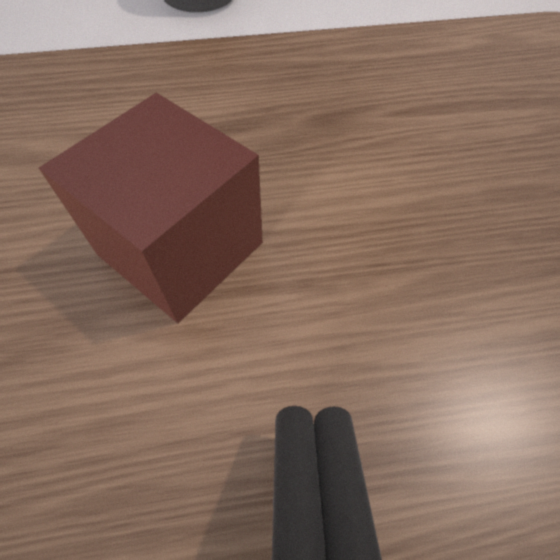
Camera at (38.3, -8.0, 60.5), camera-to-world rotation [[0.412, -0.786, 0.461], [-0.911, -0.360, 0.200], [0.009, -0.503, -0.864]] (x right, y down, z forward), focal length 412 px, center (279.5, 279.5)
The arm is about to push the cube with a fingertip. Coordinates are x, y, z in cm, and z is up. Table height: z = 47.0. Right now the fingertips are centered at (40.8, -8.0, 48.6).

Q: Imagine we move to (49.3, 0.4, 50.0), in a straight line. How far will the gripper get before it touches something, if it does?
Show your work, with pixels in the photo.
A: Path of the gripper's tip: (313, 424) to (197, 114)
Height above the table: 1.6 cm to 3.0 cm
After 5.8 cm, a finger hits the cube at (216, 240).
Answer: About 5.8 cm

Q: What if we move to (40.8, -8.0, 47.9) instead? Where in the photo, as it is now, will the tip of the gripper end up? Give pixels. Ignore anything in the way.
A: (311, 429)

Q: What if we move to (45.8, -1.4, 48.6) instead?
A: (197, 218)
